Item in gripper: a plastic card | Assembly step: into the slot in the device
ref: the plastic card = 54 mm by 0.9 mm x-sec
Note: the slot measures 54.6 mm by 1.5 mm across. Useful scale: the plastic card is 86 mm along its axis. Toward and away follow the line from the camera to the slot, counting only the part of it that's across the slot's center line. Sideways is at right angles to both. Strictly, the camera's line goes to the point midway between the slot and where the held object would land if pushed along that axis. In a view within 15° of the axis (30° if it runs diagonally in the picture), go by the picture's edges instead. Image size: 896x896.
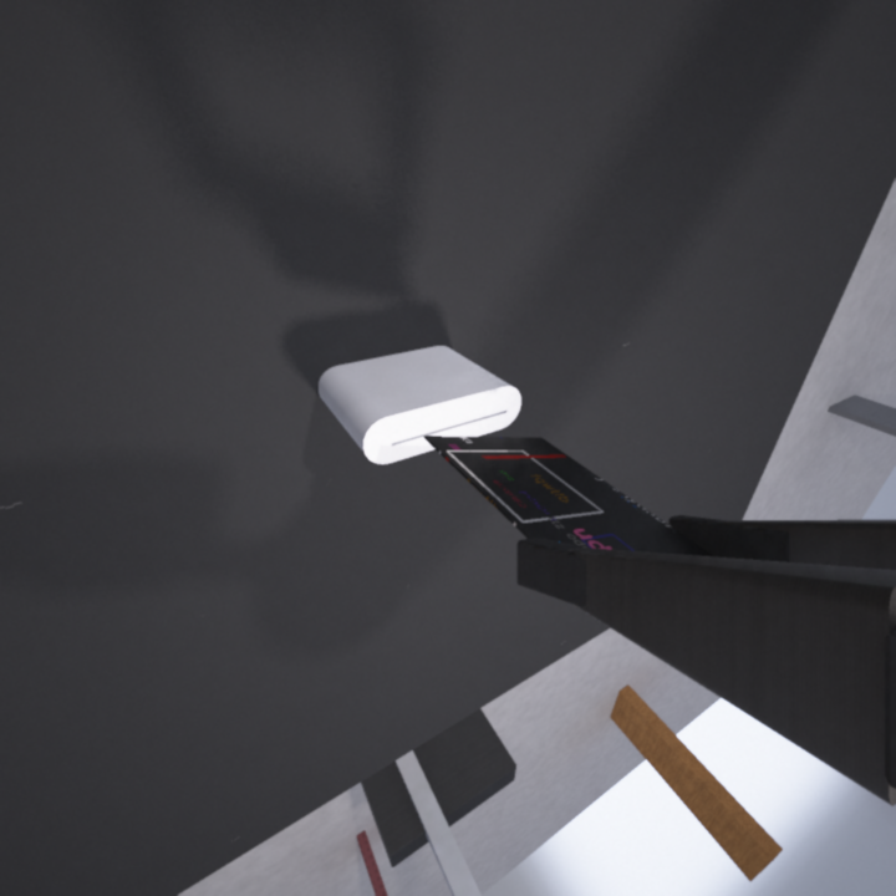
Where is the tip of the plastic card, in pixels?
(487, 437)

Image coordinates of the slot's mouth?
(452, 427)

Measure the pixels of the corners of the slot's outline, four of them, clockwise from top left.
(392, 442), (505, 410), (505, 413), (393, 445)

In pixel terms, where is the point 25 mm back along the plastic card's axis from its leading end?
(532, 472)

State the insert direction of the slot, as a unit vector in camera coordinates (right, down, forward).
[-0.50, -0.47, 0.73]

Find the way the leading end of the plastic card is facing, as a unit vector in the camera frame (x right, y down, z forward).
[-0.50, -0.47, 0.73]

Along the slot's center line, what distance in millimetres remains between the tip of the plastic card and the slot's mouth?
25 mm

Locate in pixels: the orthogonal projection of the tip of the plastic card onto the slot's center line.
(487, 457)

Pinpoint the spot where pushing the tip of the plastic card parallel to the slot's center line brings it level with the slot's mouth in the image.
(451, 408)

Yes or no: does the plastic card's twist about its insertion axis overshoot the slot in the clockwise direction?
Yes

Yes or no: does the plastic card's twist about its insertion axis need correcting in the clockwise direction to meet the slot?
No

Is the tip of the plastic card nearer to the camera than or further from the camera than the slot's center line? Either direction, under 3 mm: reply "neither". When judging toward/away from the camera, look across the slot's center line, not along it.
nearer

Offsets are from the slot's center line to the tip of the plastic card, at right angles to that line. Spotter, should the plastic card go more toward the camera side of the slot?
No

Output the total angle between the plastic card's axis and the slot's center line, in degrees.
0.0 degrees

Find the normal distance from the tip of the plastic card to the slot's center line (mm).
9 mm
